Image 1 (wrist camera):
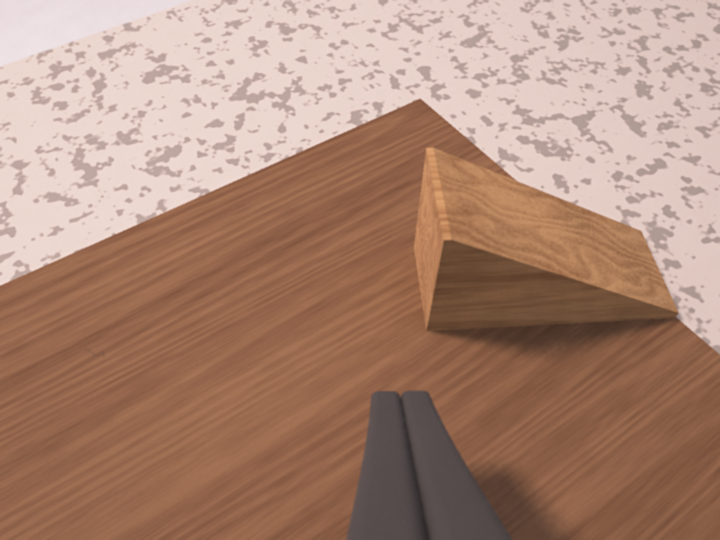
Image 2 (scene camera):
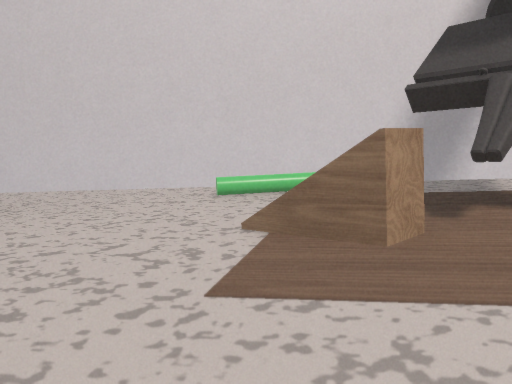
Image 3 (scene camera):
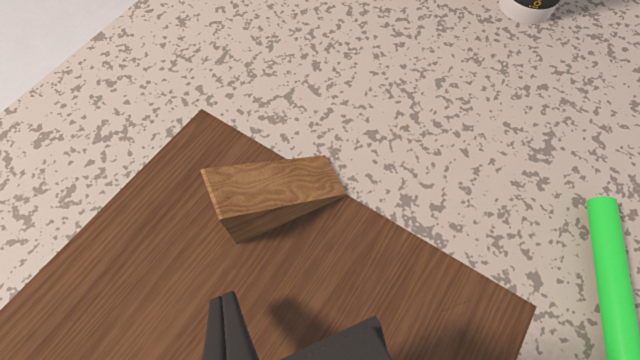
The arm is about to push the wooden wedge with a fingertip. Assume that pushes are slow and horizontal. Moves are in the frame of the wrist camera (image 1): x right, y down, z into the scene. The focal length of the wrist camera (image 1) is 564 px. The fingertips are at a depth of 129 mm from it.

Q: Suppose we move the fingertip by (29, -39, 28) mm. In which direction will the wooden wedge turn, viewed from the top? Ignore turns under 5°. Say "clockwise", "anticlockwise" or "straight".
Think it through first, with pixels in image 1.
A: The push goes from (400, 403) to (495, 239).
In image 1, it goes mostly up.
The center of mass is at (514, 254). Projected to the push's height, it's at (526, 221).
The push's line passes left of the center of mass.
Pushing up, left of the center of mass, turns it clockwise.
Answer: clockwise

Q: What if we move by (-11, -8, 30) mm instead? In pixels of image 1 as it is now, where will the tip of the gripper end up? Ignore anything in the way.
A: (355, 348)

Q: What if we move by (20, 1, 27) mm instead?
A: (466, 383)
